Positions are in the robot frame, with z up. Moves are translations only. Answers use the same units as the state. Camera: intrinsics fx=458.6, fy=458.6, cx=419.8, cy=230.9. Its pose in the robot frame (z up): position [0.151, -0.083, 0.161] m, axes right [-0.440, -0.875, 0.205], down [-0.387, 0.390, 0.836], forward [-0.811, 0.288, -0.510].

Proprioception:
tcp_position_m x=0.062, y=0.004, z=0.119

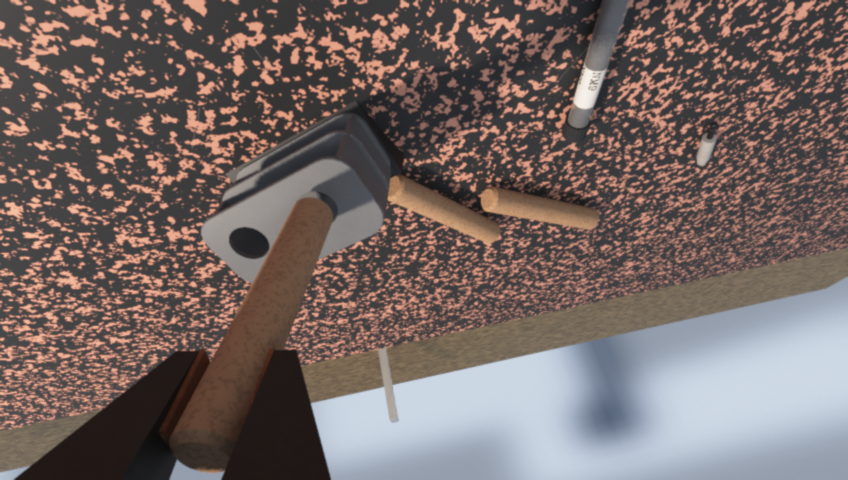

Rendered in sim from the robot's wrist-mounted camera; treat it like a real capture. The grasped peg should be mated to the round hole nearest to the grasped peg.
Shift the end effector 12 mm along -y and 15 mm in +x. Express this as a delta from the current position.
x=0.015, y=-0.012, z=0.000

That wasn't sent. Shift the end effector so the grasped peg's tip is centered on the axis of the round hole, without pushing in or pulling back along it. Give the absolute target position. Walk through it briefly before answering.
Now at x=0.062, y=0.004, z=0.119
Move by x=-0.001, y=0.001, z=0.001
x: 0.062 - 0.001 = 0.061
y: 0.004 + 0.001 = 0.005
z: 0.119 + 0.001 = 0.120
Final answer: x=0.061, y=0.005, z=0.120
